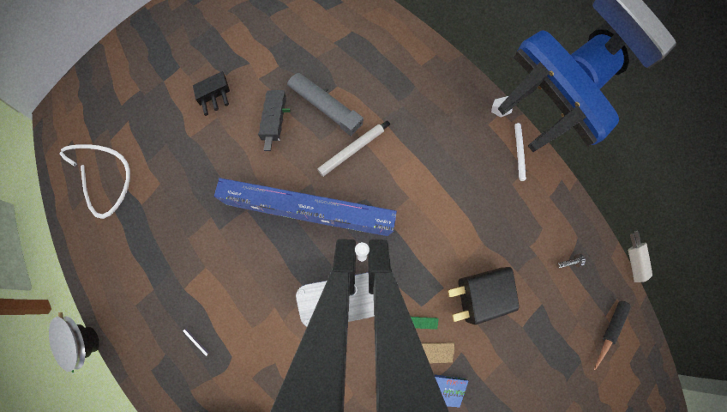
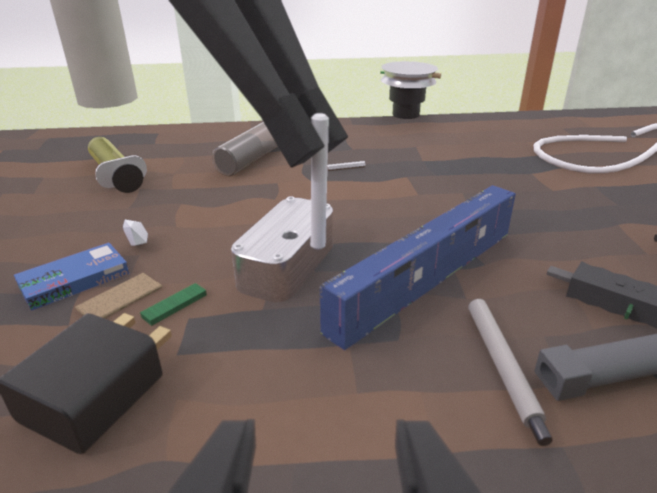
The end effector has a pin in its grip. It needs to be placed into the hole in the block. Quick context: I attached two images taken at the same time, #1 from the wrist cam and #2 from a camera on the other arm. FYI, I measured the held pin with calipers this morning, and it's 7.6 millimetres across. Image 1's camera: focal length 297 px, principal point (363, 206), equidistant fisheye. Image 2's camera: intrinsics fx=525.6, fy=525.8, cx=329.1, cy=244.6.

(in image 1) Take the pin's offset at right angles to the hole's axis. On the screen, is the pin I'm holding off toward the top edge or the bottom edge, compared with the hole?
top
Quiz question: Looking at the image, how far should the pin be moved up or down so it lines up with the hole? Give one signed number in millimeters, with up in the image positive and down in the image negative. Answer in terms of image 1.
-25.8 mm
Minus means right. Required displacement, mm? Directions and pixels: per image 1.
8.4 mm
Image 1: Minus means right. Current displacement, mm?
-8.4 mm
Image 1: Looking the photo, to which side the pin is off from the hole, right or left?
Right
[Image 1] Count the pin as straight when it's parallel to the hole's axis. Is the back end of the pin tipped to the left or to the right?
left
